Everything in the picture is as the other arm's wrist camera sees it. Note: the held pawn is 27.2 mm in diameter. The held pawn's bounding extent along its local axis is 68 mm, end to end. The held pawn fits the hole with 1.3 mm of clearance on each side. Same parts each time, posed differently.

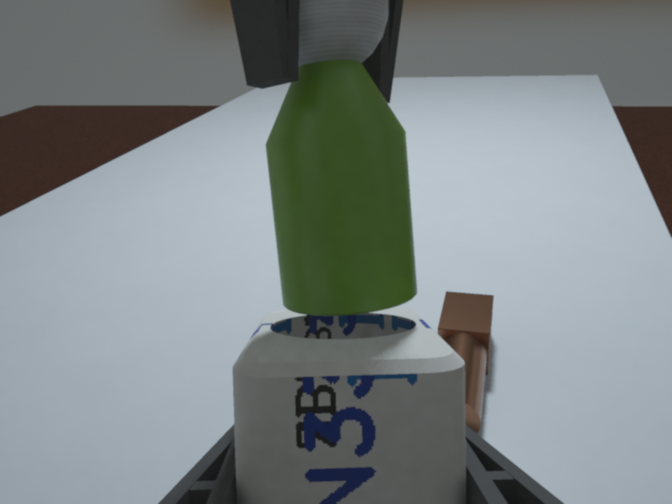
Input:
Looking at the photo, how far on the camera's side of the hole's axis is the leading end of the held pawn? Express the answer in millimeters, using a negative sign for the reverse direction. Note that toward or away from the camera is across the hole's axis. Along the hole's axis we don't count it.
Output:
1.4

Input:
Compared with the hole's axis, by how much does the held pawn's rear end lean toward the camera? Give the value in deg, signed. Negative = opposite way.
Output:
5

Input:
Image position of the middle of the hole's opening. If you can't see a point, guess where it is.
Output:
x=343, y=324

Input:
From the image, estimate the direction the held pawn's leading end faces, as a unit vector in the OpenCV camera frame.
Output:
[0.09, 0.98, 0.15]

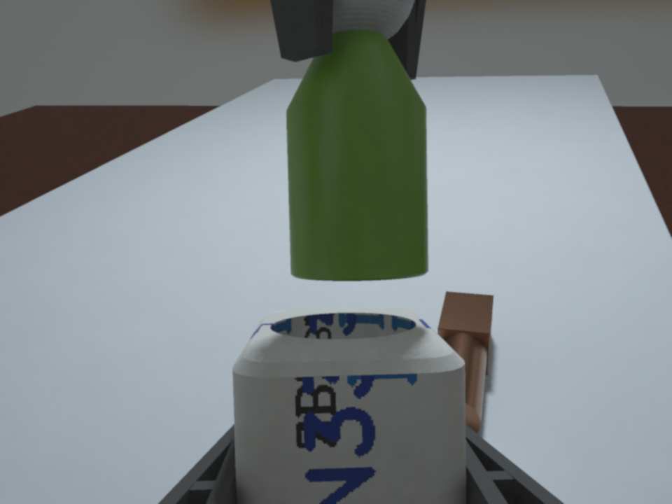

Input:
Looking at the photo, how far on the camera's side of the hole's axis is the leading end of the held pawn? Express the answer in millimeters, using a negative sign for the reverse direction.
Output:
3.4

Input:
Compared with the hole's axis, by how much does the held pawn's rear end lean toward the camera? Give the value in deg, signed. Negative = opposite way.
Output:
0

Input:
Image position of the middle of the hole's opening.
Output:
x=343, y=324

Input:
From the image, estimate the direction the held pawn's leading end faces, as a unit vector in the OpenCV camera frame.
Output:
[0.02, 1.00, 0.06]

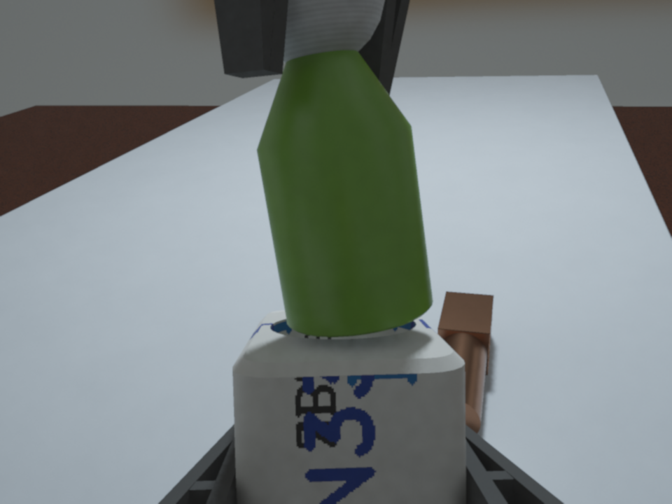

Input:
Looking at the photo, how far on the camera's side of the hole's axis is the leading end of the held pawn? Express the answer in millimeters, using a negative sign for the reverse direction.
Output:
11.3

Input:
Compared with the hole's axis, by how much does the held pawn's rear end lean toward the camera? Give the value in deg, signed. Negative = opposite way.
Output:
8

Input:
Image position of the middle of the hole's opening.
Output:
x=343, y=324

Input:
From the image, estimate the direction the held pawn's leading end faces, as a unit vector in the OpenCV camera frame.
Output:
[0.15, 0.97, 0.20]

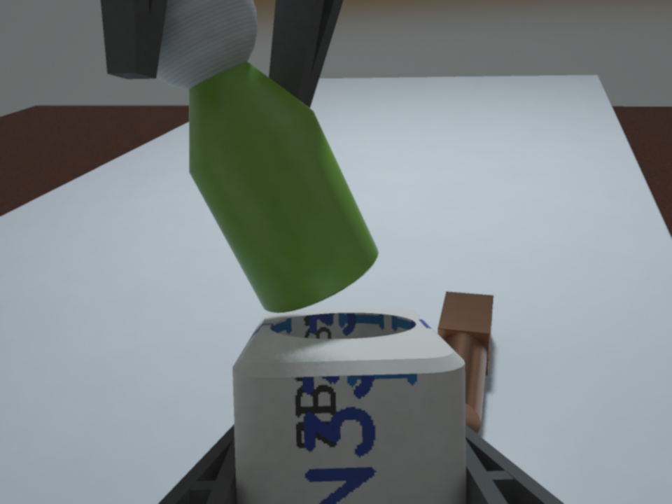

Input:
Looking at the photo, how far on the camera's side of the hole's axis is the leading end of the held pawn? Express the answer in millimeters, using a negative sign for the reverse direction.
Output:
-4.9

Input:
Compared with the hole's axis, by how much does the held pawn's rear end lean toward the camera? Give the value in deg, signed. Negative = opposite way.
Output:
14

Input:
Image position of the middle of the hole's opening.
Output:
x=343, y=324

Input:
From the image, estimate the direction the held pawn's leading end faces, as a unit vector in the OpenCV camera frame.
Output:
[0.42, 0.86, 0.28]

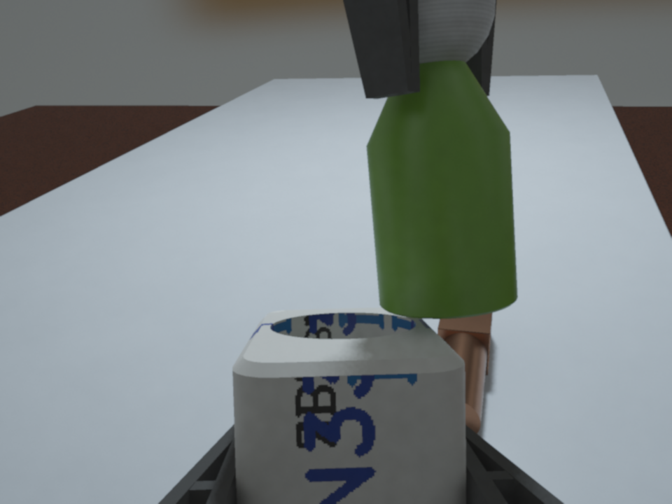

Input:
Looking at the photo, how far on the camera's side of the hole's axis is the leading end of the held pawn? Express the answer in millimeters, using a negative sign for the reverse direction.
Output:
0.3

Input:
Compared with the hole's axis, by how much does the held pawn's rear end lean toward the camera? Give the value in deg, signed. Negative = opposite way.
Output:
6

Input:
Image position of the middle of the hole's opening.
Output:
x=343, y=324

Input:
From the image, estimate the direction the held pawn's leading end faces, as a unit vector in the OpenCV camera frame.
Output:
[0.09, 0.98, 0.15]
